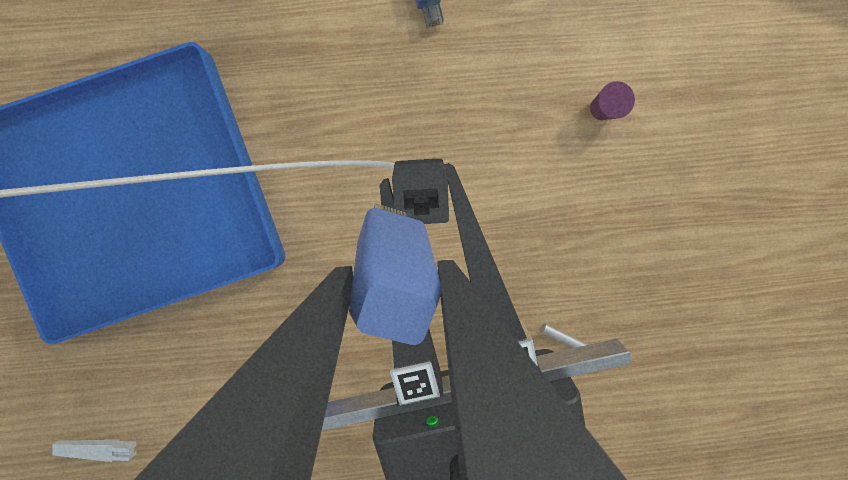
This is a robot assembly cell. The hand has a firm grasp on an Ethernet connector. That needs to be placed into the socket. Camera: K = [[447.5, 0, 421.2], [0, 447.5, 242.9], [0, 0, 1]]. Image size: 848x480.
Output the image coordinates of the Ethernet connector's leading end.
(390, 218)

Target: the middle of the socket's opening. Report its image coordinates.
(421, 199)

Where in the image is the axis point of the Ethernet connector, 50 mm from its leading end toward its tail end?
(395, 298)

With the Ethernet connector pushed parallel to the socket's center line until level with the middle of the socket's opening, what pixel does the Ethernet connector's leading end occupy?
(392, 200)

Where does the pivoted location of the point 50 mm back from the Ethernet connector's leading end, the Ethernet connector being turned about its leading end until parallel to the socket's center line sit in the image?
(378, 296)

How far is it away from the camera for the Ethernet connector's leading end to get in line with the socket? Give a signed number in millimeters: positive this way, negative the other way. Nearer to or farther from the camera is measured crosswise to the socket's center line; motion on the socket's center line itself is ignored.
-1

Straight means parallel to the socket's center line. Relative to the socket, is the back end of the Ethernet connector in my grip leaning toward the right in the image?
Yes

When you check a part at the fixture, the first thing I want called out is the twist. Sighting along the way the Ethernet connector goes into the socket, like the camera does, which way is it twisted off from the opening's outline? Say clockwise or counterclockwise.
clockwise

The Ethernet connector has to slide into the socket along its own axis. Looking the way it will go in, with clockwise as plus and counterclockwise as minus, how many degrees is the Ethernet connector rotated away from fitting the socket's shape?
+22.4°
